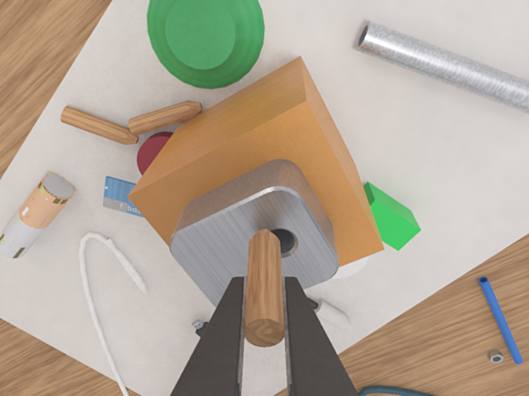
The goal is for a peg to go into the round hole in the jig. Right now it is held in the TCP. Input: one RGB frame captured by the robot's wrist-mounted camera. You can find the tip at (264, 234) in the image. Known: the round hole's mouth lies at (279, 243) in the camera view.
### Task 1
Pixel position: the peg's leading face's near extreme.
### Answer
(264, 229)
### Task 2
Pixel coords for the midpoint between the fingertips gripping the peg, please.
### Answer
(264, 281)
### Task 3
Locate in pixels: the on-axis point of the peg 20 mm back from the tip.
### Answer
(264, 270)
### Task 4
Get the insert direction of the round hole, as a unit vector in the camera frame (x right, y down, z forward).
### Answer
[0.06, -0.49, 0.87]
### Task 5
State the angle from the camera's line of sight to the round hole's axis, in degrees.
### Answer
35.9°
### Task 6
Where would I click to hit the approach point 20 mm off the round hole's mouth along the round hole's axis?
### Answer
(278, 280)
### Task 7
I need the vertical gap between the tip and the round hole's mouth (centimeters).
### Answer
0.03 cm
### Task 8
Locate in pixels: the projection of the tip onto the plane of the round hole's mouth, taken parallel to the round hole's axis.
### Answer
(264, 233)
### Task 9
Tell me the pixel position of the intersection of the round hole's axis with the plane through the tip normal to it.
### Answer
(279, 243)
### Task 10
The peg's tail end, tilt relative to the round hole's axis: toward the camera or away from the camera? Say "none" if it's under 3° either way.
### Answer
none
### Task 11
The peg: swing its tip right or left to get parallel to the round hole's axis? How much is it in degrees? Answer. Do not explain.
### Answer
Right, 3.2°
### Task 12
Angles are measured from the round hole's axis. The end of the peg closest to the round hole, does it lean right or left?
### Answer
It leans left.
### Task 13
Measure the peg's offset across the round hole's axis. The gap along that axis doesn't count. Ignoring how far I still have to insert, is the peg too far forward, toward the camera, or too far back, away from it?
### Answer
It's too far forward.
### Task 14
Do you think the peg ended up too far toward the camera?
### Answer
Yes
